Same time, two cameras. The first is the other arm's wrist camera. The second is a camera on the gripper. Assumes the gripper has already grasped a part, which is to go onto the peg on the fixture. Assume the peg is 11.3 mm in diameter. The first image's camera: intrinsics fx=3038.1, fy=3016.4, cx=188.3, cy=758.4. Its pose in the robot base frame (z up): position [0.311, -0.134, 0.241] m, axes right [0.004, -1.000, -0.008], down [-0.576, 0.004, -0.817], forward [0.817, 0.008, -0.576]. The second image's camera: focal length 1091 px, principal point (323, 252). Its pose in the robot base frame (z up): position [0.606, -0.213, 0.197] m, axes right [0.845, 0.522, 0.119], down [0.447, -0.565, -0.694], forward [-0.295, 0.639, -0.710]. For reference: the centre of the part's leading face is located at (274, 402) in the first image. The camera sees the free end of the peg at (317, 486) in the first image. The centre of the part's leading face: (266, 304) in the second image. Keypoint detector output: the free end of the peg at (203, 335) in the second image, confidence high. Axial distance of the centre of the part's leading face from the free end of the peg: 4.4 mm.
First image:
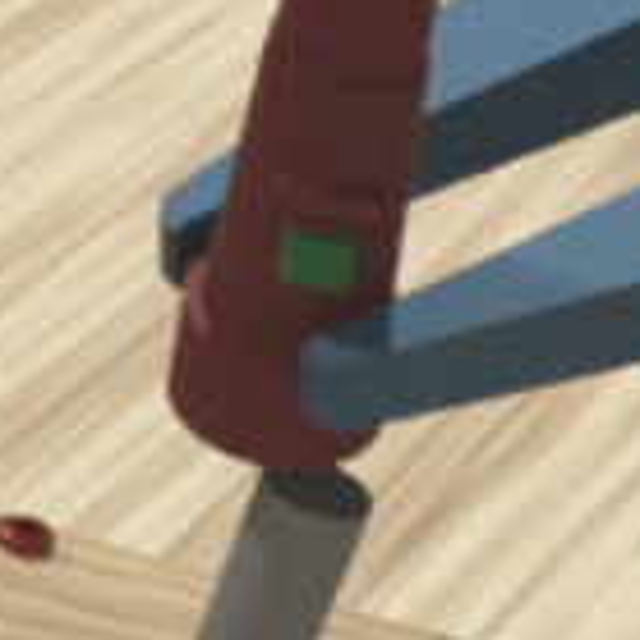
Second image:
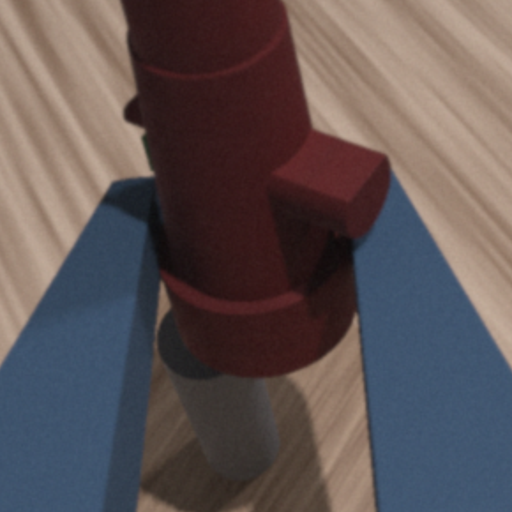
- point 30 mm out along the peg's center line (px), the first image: (429, 210)
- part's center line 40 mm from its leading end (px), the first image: (351, 37)
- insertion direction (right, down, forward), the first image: [-0.31, 0.78, 0.55]
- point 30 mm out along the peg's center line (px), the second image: (156, 203)
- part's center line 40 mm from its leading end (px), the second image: (205, 19)
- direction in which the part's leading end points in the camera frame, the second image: [0.10, 0.66, 0.74]
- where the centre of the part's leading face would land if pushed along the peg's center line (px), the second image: (270, 320)
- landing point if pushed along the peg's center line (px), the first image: (260, 440)
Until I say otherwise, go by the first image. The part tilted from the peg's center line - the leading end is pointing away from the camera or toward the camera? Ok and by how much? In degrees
away, 10.8°
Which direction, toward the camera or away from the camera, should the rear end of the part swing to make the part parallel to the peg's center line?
away
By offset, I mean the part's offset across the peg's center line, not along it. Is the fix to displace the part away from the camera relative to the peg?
No
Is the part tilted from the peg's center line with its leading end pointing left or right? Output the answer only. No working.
right
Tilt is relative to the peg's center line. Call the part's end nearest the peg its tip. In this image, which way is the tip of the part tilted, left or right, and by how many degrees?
Right, 7.3 degrees
